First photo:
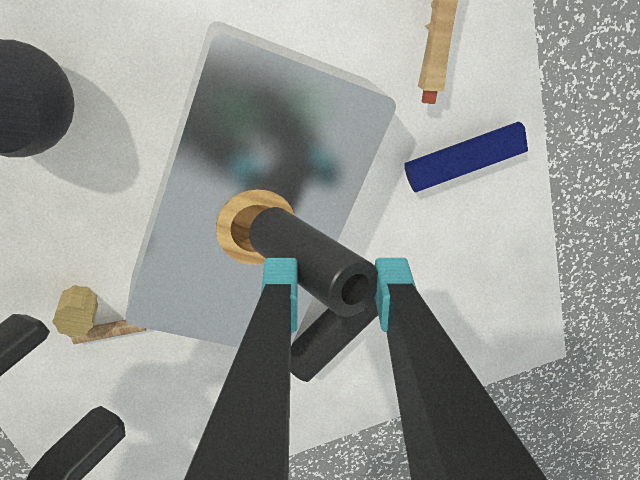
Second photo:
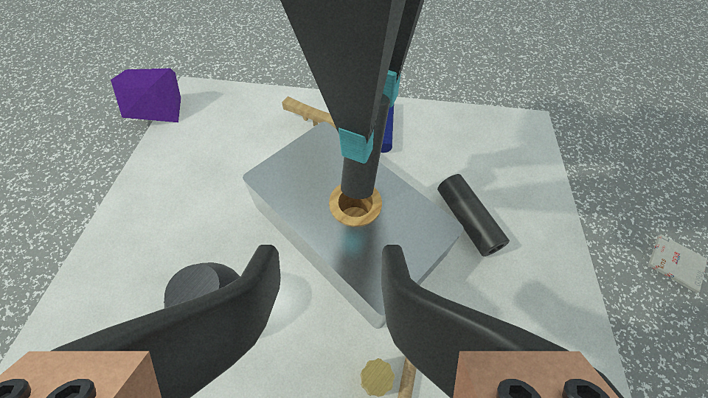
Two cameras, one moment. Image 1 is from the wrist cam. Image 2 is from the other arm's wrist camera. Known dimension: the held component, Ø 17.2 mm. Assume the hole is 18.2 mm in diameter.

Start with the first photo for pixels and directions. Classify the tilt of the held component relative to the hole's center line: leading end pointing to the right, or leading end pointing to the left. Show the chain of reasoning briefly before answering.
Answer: Leading end at [271, 231]
30 mm back along its center line: [318, 264]
If it were straight, that would be at [284, 274]
The difference has a component of 36.2 px to the right
At about 3.36 px/mm, that's 36.2 / 3.36 = 10.8 mm
Its tail end leans asin(10.8 / 30) = 21° that way, so its leading end points to the left
Answer: left
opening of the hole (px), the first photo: [257, 229]
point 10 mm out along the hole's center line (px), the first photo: [260, 241]
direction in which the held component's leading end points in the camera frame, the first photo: [-0.53, -0.35, 0.77]
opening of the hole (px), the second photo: [355, 201]
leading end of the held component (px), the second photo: [356, 189]
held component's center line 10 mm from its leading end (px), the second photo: [359, 172]
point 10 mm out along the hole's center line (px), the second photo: [356, 191]
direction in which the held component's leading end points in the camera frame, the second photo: [-0.12, 0.79, 0.60]
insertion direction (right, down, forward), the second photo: [-0.02, 0.53, 0.85]
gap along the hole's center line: 5.3 mm
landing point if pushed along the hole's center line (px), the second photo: [356, 194]
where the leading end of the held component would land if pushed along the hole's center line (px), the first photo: [269, 224]
